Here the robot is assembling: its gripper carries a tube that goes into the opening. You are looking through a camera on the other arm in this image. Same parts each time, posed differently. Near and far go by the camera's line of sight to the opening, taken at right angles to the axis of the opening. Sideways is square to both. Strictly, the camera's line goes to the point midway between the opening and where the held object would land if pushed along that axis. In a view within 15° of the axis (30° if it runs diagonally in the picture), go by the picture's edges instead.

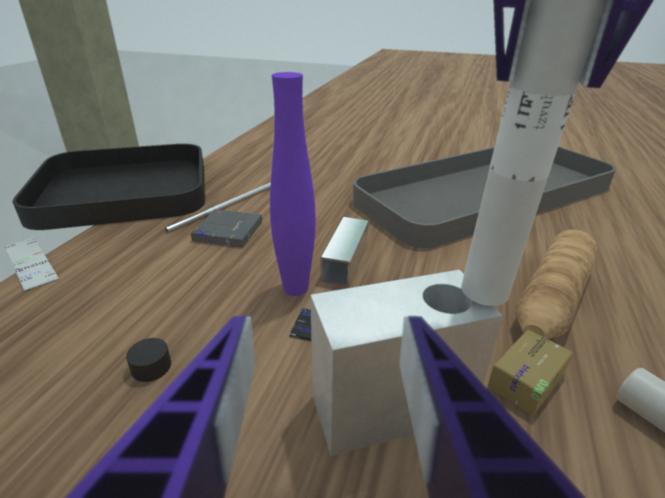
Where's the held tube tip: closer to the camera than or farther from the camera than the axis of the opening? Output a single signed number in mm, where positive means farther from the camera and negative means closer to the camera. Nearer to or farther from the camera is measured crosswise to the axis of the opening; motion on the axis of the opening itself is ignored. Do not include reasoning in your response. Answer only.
9.3

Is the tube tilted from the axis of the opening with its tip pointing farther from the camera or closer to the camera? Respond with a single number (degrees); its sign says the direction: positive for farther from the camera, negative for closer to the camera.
1.6

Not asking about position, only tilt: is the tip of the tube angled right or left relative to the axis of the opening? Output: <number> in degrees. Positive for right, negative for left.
-1.6

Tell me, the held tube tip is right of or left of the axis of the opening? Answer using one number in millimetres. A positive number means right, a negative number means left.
13.9
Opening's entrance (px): [446, 298]
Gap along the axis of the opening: 0.5 mm

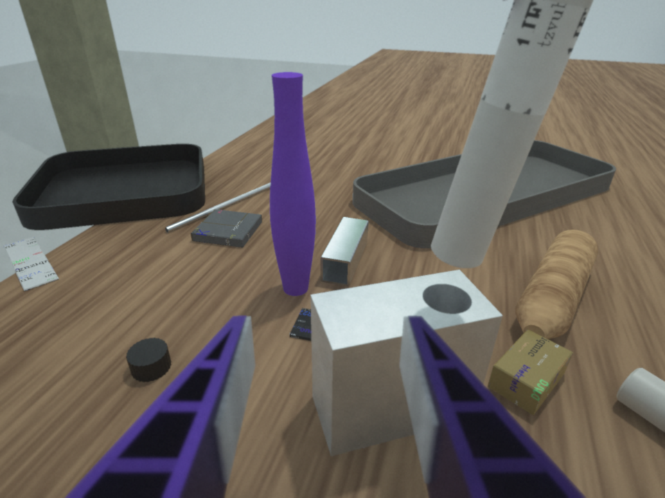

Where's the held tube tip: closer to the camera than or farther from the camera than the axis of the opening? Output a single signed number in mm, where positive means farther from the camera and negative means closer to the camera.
-6.2

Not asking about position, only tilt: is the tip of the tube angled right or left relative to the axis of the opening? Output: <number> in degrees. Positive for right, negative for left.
-8.6
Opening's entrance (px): [446, 298]
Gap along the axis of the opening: 25.1 mm
